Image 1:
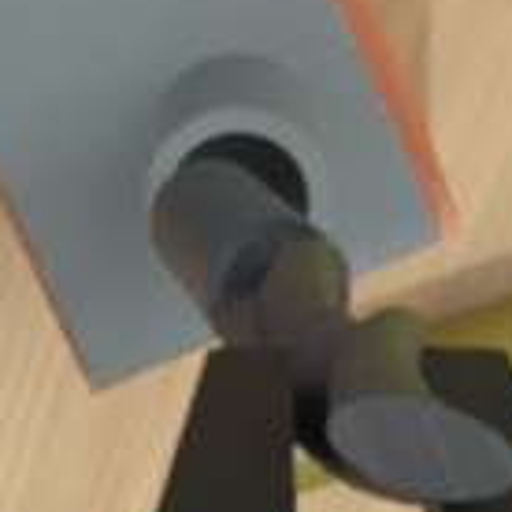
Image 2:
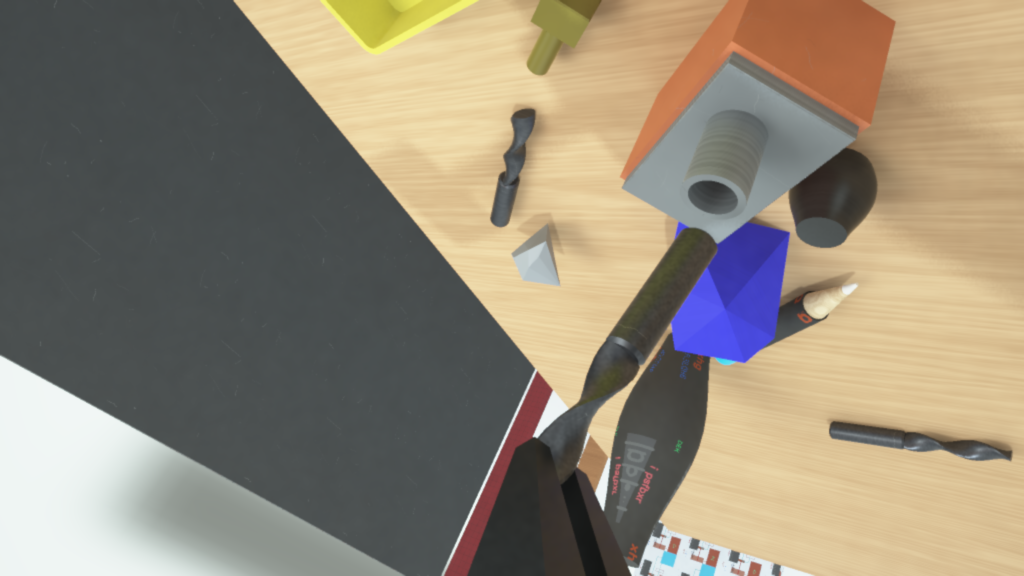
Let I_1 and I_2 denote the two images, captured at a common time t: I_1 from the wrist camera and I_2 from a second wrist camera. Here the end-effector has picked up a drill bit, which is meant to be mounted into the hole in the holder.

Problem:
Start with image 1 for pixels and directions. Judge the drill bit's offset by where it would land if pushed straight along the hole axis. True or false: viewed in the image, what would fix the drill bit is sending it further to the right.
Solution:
True

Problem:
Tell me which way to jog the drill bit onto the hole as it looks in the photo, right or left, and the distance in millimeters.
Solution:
Right, 2.6 millimeters

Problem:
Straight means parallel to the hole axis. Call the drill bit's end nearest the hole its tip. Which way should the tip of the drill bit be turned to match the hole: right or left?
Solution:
Right

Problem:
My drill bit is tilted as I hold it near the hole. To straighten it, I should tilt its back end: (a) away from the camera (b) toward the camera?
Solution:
a

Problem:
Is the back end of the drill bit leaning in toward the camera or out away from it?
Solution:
toward

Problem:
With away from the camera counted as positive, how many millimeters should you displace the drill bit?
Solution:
1.7 mm
